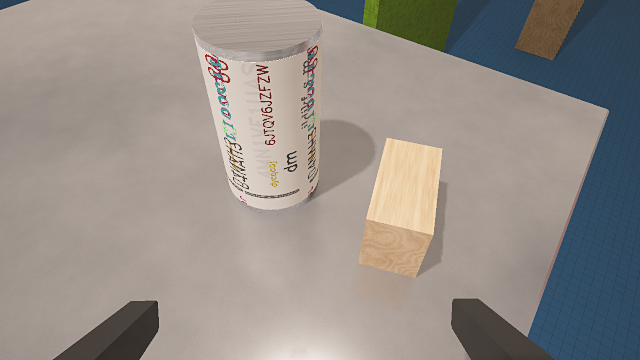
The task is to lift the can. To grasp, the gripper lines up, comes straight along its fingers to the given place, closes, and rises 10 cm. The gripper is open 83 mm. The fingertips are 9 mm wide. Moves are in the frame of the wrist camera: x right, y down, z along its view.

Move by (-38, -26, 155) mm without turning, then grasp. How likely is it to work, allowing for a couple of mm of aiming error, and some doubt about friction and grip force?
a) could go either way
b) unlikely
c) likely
b
